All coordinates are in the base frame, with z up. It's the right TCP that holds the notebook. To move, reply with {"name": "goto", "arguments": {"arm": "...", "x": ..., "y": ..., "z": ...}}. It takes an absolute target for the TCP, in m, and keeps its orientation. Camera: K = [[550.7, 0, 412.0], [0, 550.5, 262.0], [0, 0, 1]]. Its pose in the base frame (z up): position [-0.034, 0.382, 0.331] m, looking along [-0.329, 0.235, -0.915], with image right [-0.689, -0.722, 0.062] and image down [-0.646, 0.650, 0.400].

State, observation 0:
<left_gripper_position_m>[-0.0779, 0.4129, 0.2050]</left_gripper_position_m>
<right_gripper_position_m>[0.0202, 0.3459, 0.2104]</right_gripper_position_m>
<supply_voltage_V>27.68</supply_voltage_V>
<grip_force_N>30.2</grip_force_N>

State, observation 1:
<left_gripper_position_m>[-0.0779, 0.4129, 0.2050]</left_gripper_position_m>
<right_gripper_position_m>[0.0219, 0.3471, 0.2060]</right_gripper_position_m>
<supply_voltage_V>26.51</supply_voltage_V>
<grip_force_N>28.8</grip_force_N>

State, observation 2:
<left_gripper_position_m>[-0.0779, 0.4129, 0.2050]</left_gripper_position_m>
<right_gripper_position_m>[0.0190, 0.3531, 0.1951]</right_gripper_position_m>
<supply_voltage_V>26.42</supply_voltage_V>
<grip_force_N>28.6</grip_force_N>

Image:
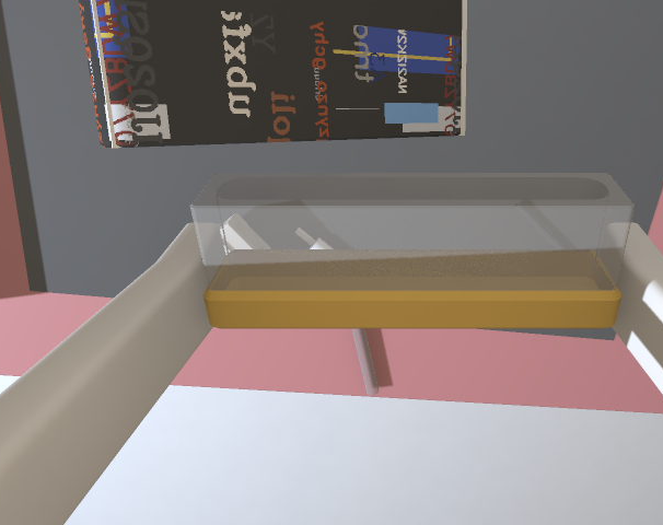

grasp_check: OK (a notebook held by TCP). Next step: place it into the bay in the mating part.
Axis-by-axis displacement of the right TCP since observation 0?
[-0.0012, 0.0072, -0.0153]

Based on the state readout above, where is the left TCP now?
[-0.0779, 0.4129, 0.2050]

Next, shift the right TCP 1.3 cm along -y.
{"name": "goto", "arguments": {"arm": "right", "x": 0.0190, "y": 0.3401, "z": 0.1951}}
